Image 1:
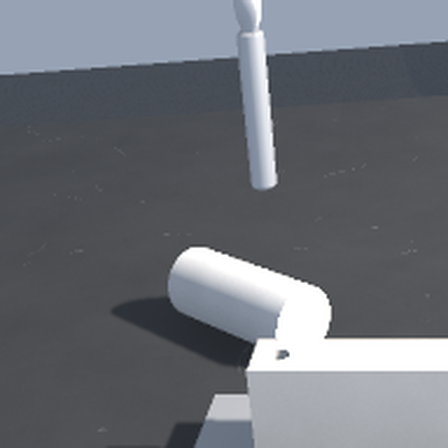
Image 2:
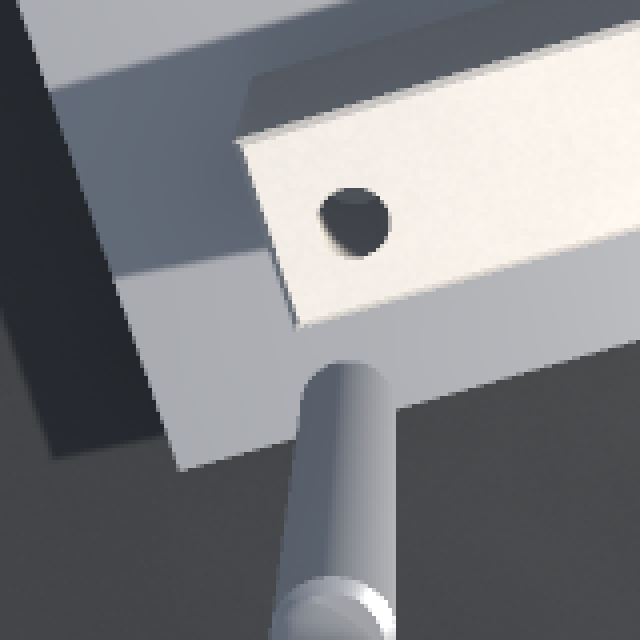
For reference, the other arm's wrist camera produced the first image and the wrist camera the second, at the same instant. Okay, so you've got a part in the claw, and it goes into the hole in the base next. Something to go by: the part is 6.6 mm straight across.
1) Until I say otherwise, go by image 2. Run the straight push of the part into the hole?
Yes. It's lined up and straight, so push it straight in.

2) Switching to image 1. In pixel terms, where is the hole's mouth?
[278, 354]

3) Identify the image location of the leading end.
[264, 186]

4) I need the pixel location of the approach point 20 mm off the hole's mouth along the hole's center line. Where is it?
[273, 290]

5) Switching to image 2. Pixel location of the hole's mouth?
[353, 222]

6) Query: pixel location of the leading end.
[348, 403]

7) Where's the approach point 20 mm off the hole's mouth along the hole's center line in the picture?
[351, 284]

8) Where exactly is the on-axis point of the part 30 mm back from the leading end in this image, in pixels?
[336, 587]

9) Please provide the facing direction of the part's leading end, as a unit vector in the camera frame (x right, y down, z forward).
[0.02, -0.22, 0.97]

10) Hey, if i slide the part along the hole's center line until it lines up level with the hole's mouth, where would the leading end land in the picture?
[354, 222]

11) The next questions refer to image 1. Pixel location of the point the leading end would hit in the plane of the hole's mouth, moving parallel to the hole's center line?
[278, 354]
